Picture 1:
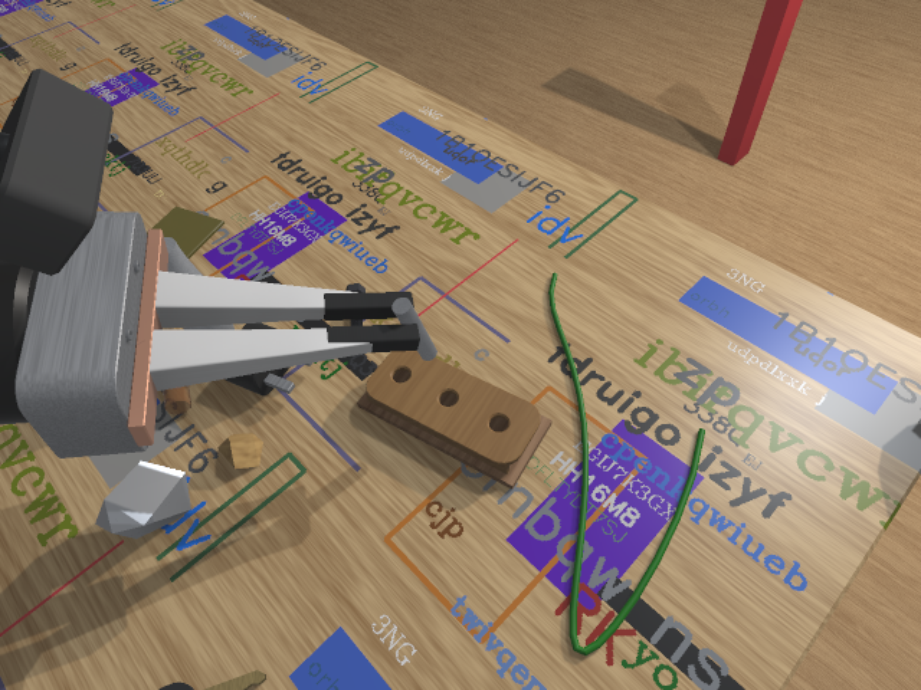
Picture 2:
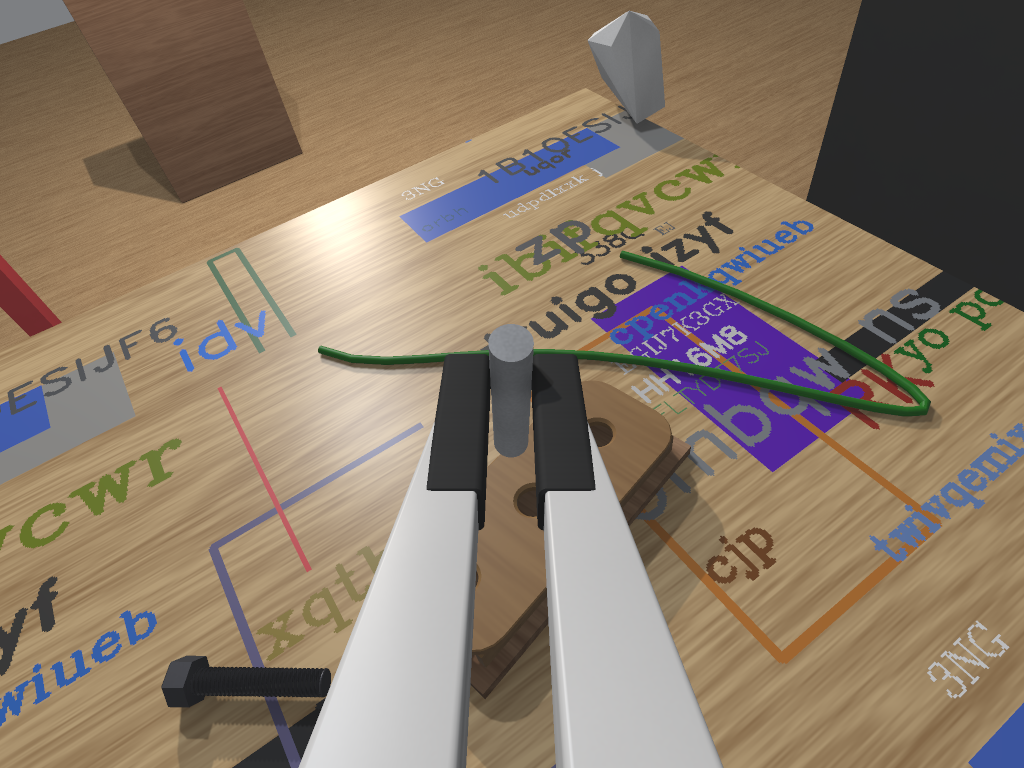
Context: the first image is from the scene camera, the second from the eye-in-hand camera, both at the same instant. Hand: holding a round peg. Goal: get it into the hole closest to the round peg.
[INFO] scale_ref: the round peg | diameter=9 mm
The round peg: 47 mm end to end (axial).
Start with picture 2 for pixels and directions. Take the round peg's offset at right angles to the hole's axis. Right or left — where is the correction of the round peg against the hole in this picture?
Right
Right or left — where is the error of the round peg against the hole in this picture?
Left
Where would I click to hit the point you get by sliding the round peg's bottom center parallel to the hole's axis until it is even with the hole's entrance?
(526, 518)
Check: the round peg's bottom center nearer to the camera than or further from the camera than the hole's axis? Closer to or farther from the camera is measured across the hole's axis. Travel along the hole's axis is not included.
Nearer
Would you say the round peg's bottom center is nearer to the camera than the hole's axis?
Yes
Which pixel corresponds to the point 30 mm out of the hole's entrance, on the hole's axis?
(524, 446)
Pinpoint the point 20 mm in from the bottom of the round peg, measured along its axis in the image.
(511, 405)
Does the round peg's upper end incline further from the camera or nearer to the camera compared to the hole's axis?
Nearer
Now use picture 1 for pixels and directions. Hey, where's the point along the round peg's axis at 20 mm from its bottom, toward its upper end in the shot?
(417, 334)
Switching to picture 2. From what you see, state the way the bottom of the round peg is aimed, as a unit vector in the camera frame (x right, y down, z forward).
[0.00, 0.49, 0.87]
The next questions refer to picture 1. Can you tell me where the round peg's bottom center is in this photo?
(428, 353)
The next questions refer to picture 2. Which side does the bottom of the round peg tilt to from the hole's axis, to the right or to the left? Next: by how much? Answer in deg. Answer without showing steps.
5 degrees left
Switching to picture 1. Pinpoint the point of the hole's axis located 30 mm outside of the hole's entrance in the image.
(443, 367)
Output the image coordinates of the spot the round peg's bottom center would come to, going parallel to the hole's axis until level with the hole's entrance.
(436, 396)
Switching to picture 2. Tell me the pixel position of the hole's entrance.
(533, 500)
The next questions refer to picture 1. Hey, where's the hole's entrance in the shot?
(448, 397)
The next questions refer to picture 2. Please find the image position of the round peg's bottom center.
(511, 441)
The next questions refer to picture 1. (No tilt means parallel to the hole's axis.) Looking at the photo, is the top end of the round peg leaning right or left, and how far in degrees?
Left, 10°
